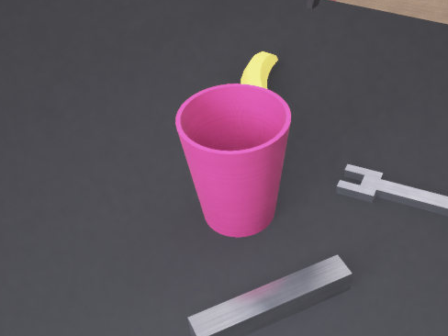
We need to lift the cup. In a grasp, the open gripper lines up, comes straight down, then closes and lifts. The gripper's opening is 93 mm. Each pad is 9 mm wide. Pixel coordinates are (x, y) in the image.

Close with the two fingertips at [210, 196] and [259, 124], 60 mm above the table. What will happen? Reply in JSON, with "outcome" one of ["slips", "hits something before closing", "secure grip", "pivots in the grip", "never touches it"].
{"outcome": "secure grip"}
